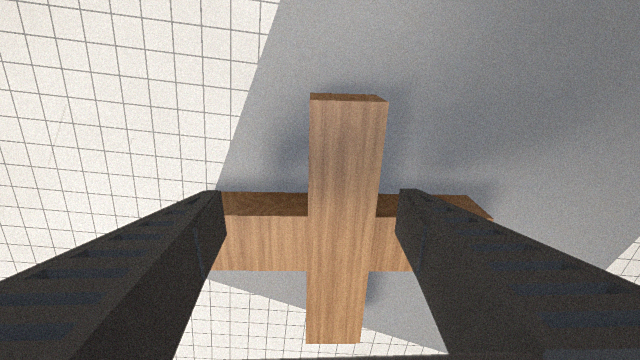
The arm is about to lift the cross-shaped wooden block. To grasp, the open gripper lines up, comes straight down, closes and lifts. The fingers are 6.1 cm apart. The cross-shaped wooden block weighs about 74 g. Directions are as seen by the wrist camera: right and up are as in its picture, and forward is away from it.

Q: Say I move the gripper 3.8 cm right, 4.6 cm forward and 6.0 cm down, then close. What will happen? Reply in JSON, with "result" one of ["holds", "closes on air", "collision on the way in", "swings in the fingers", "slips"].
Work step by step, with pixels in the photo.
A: Open fingertips: (329, 319) and (447, 317)
Their height above the table: 1.3 cm
Way in: a finger hits the cross-shaped wooden block at (328, 343).
Answer: {"result": "collision on the way in"}

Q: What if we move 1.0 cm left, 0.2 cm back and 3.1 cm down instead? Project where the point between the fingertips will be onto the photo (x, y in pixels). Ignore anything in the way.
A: (283, 300)
